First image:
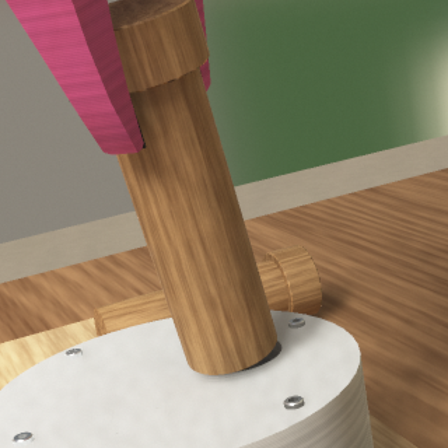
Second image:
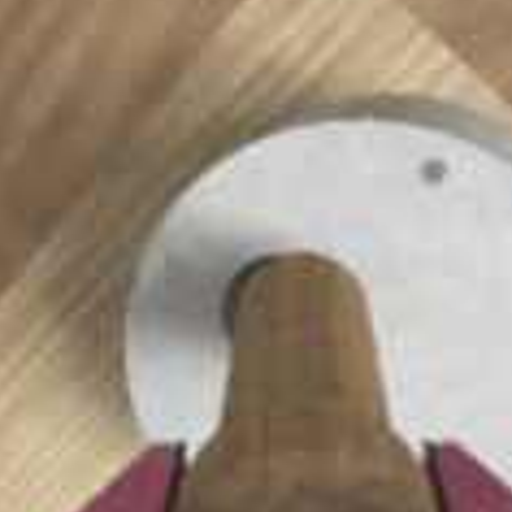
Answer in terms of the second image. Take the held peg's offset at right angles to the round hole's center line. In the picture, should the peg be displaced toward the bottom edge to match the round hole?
Yes
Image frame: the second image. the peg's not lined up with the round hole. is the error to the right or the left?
to the right
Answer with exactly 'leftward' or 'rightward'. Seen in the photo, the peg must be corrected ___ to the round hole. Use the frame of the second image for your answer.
leftward
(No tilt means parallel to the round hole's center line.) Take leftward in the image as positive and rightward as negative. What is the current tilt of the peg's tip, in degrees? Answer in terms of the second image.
12°
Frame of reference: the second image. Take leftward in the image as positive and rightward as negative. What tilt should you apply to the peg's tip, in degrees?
-12°
